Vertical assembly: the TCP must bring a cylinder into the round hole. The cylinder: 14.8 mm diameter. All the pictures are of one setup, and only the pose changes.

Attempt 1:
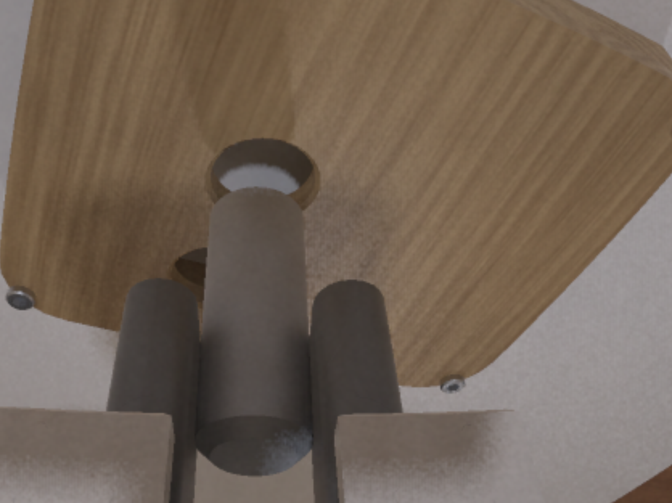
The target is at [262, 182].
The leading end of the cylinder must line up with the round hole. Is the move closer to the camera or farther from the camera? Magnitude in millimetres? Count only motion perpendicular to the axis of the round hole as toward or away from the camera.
0 mm

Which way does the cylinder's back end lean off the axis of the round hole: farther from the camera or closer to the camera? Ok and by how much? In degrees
0 deg
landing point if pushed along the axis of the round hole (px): [257, 182]
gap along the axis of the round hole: 7 mm

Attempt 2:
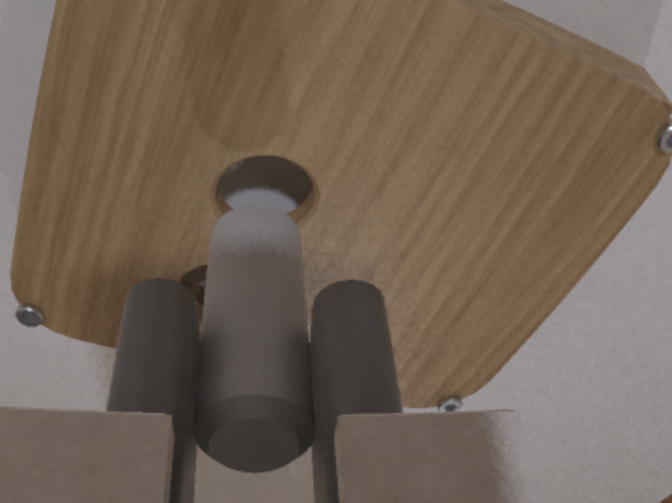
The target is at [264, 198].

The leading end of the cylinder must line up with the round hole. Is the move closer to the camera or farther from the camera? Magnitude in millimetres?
farther, 1 mm

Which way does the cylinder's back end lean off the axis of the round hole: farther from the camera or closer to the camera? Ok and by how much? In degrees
closer, 6 deg
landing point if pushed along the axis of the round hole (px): [256, 194]
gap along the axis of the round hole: 11 mm

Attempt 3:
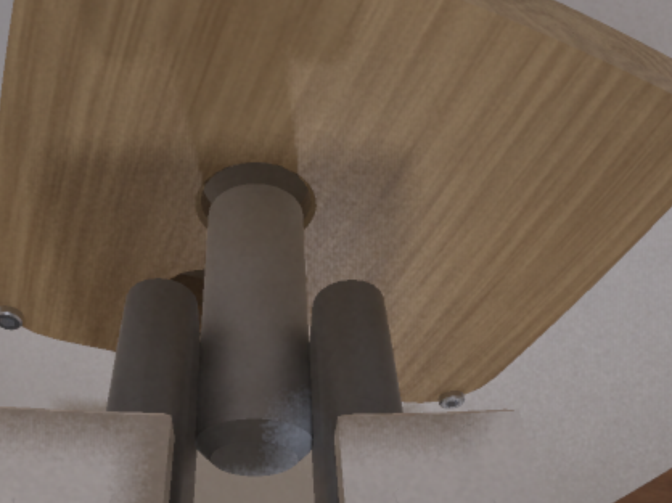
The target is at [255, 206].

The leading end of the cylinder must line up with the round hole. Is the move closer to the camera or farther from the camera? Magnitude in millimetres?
0 mm

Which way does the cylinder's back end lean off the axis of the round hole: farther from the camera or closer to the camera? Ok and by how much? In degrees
0 deg
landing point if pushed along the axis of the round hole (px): [255, 206]
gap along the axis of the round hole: 0 mm

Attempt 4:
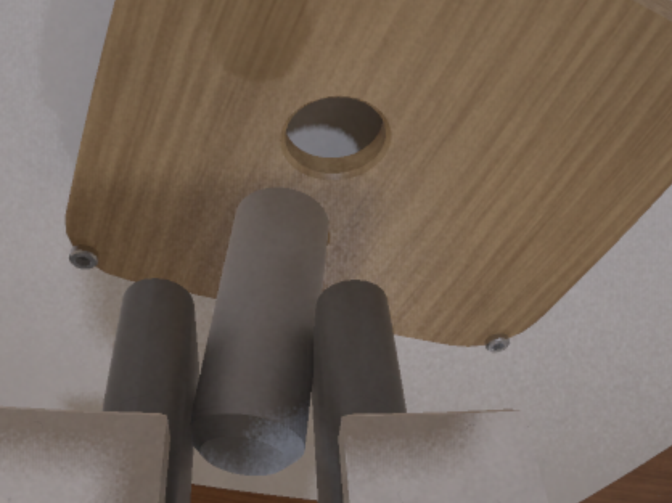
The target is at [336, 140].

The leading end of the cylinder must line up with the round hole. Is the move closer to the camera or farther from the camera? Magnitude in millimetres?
closer, 1 mm

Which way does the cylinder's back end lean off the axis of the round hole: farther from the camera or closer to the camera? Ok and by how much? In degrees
closer, 3 deg
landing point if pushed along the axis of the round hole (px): [281, 149]
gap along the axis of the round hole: 15 mm

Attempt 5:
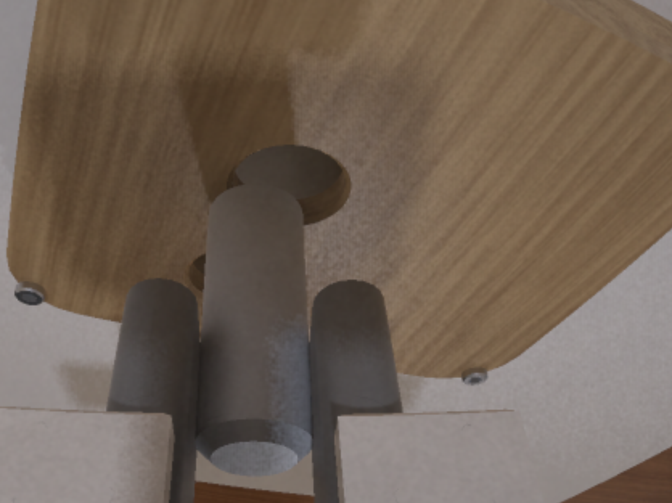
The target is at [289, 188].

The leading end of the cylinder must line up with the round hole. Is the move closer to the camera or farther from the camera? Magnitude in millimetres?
closer, 4 mm

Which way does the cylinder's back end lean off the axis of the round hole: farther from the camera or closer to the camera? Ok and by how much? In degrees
closer, 4 deg
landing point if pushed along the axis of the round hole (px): [255, 205]
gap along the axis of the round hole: 1 mm

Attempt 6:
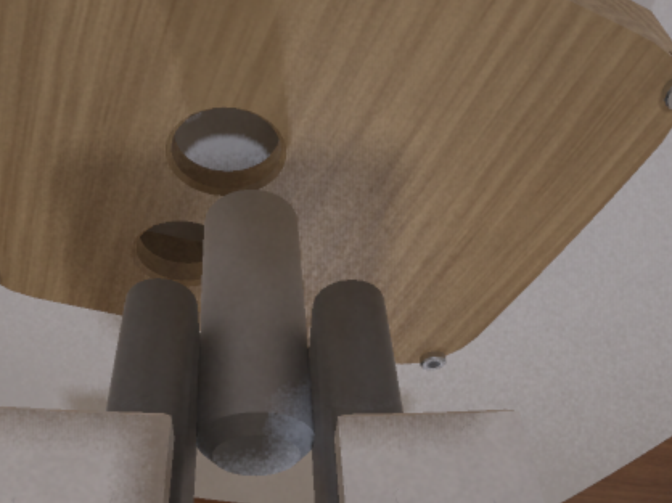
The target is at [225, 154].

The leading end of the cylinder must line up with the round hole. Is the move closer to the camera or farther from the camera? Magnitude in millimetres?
closer, 7 mm

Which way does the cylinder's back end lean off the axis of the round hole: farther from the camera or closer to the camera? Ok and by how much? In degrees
closer, 5 deg
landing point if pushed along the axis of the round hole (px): [251, 187]
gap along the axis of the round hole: 7 mm

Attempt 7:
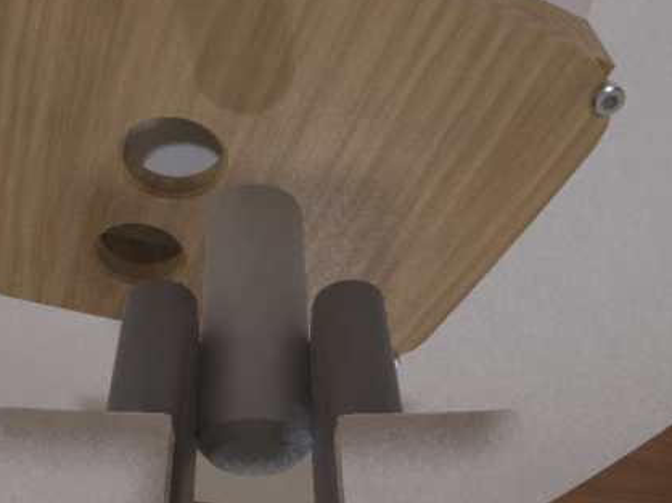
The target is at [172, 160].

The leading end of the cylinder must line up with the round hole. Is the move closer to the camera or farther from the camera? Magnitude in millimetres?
farther, 2 mm

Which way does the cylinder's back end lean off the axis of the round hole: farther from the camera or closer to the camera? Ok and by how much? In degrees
0 deg
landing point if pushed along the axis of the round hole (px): [256, 159]
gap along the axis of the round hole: 12 mm
